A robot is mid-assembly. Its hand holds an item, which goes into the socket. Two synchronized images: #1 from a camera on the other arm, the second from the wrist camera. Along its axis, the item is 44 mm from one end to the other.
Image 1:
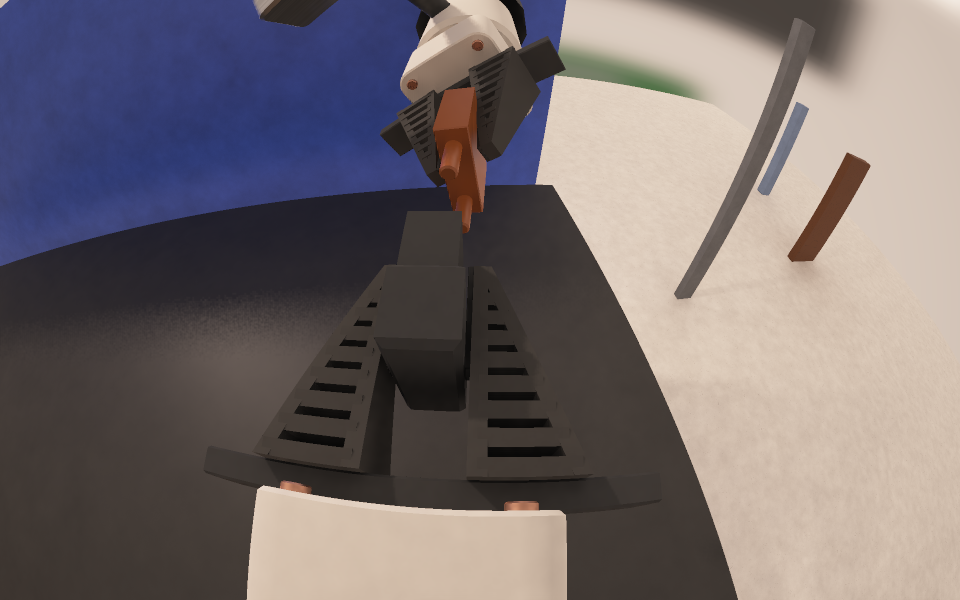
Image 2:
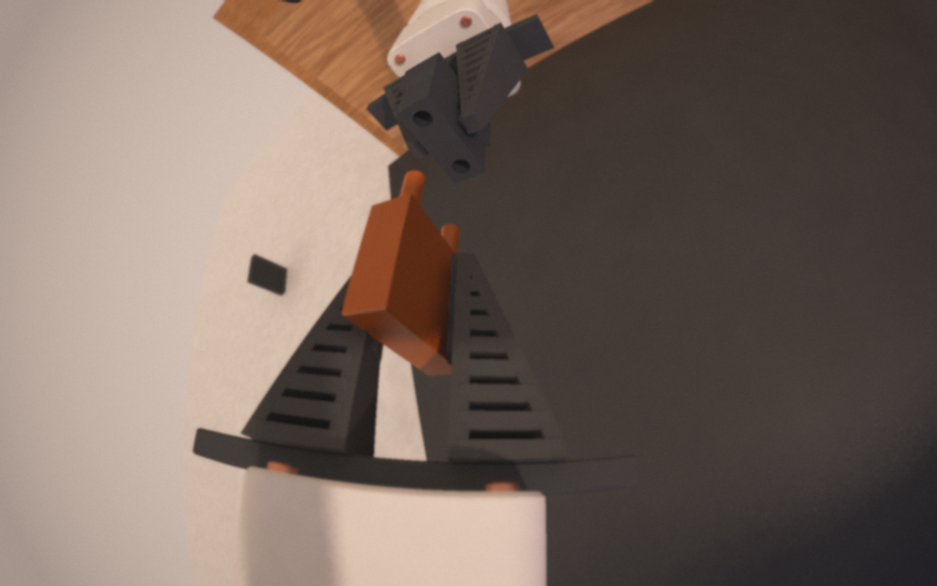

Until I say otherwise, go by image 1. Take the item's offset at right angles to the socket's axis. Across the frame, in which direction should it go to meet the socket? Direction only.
left
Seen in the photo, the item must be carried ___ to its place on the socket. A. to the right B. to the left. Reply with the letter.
B
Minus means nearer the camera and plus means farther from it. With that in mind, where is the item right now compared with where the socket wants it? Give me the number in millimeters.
+2.6 mm
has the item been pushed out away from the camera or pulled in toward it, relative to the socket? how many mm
pushed out away from the camera, 2.6 mm
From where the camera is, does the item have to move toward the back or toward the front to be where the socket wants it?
front
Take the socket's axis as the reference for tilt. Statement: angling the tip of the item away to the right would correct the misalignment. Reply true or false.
true
